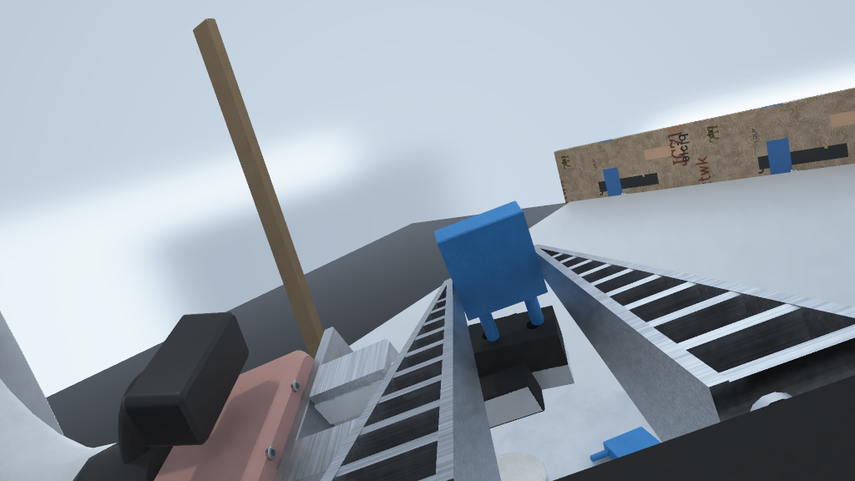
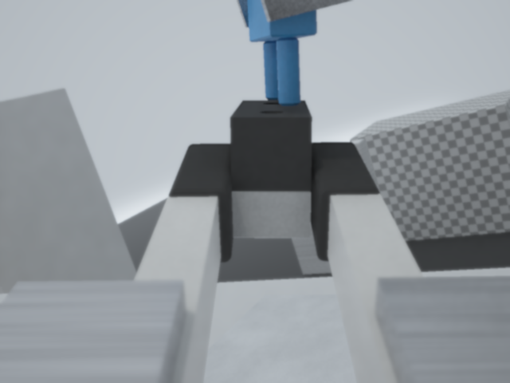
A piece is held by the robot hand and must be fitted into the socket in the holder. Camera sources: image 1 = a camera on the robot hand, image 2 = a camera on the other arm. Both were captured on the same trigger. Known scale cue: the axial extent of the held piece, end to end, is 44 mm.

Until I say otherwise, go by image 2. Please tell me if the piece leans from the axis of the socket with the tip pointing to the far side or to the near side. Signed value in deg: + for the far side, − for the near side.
-1
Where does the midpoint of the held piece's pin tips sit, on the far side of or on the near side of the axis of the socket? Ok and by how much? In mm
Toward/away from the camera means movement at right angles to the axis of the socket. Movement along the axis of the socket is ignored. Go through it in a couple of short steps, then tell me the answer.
Image 2: tip at x=281, y=102, socket at x=272, y=107
Image 1: tip at x=515, y=330, socket at x=510, y=329
Let g be the gap along the axis, d the offset away from image 2's camera, and s the offset to the right in image 2
s ≈ 2.0 mm
In image 2 it looks 1.1 mm out along the axis: 0.99 g + 0.11 d = 1.1
In image 1 it looks 1.7 mm across the axis (right is positive): 0.98 d - 0.19 s = 1.7
Solving: g = 0.9 mm, d = 2.1 mm
Final answer: far side, 2.1 mm
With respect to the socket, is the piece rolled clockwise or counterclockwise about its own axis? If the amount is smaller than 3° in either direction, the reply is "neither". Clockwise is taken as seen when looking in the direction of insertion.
counterclockwise
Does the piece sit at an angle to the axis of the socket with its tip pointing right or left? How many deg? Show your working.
Tip at x=281, y=102
10 mm back along its center line: x=280, y=55
If it were straight, that would be at x=281, y=55
The difference has a component of 1.9 px left
At about 4.67 px/mm, that's 1.9 / 4.67 = 0.4 mm
Its tail end leans asin(0.4 / 10) = 2° that way, so its tip points right
Final answer: right, 2°
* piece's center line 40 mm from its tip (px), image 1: x=481, y=233
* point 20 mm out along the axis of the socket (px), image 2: x=272, y=9
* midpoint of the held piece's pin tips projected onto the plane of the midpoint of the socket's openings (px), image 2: x=281, y=106
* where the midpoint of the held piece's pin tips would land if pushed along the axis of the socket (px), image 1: x=516, y=332
